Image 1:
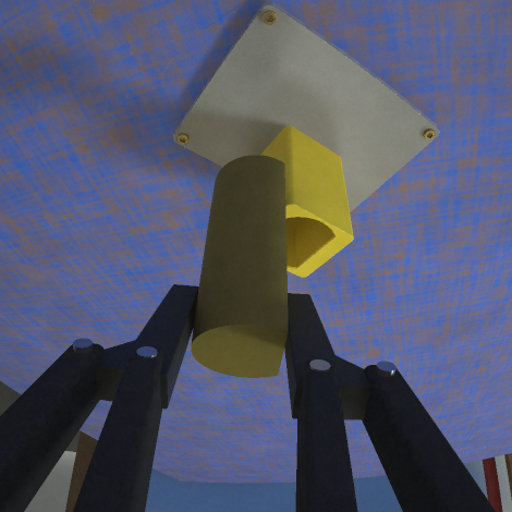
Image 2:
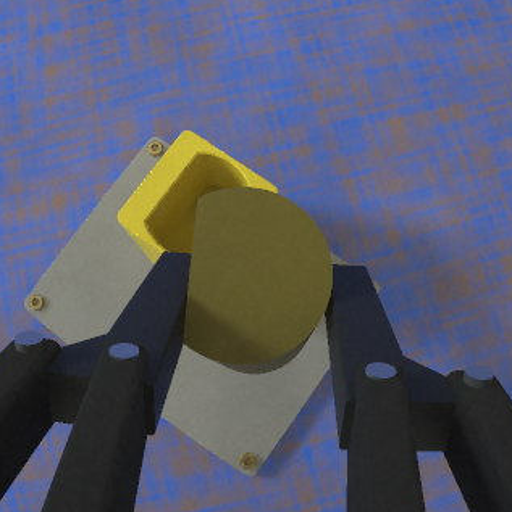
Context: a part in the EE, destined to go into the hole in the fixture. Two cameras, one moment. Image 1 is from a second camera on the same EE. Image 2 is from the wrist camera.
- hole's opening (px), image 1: (297, 244)
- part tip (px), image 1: (256, 189)
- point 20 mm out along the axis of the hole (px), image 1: (298, 278)
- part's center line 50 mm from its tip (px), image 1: (252, 289)
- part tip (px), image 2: (254, 317)
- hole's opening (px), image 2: (197, 204)
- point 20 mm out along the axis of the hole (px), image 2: (190, 184)
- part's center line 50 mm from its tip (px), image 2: (246, 292)
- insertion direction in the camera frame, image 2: [-0.04, 0.34, 0.94]
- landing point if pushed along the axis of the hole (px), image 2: (254, 318)
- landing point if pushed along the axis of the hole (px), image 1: (257, 184)

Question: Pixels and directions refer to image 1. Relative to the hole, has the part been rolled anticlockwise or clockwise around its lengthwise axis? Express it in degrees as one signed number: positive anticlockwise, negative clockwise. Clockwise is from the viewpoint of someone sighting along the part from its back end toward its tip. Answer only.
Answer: 30

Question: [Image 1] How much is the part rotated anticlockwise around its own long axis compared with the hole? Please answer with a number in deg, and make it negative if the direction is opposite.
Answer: 30

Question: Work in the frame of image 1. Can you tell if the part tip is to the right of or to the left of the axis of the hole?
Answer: left

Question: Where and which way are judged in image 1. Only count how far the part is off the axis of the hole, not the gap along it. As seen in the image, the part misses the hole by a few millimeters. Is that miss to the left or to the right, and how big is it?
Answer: To the left, 18.0 mm

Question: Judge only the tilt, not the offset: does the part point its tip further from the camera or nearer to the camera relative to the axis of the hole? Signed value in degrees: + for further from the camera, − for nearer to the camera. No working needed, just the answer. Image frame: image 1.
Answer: 0

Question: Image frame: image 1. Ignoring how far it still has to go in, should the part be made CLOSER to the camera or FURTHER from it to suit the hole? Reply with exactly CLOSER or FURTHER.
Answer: FURTHER

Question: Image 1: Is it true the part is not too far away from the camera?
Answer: Yes
